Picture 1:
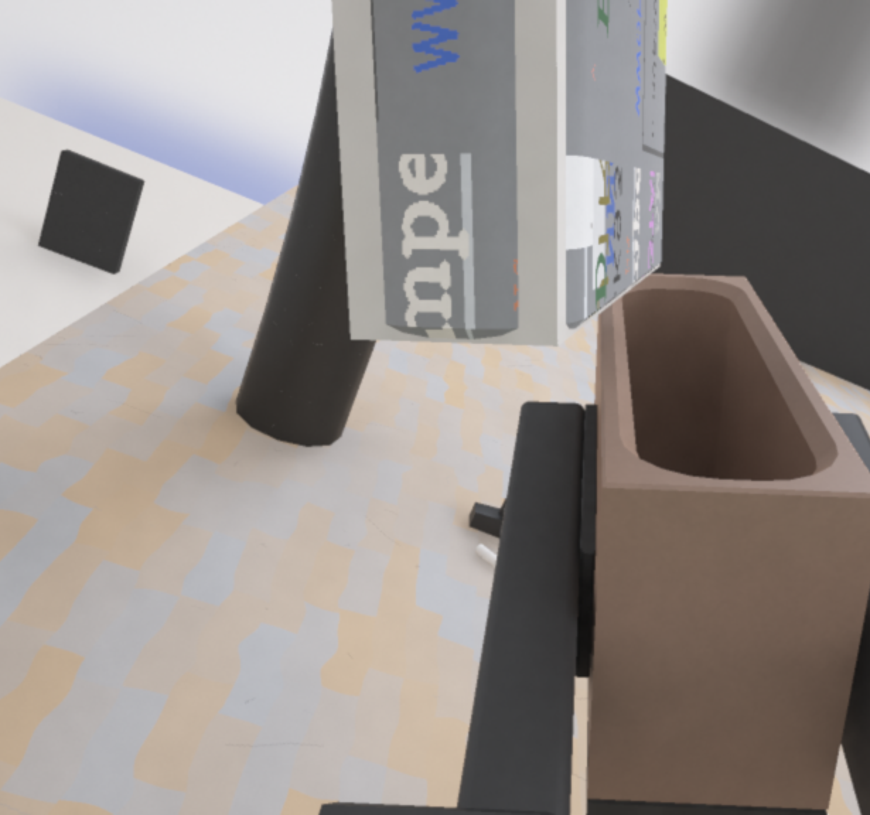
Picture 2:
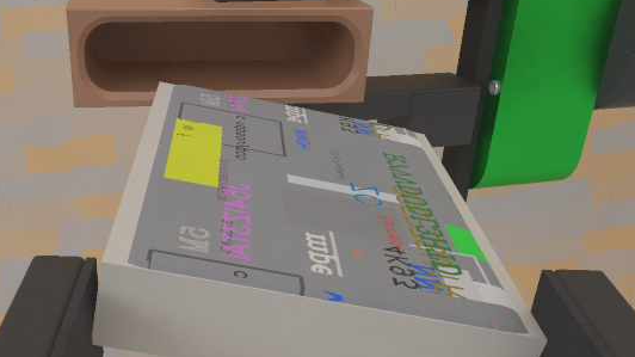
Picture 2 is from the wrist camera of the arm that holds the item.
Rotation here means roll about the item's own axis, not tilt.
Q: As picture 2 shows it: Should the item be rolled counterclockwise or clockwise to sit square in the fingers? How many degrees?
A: counterclockwise, 10°

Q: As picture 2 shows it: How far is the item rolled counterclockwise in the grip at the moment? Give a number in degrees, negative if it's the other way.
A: -10
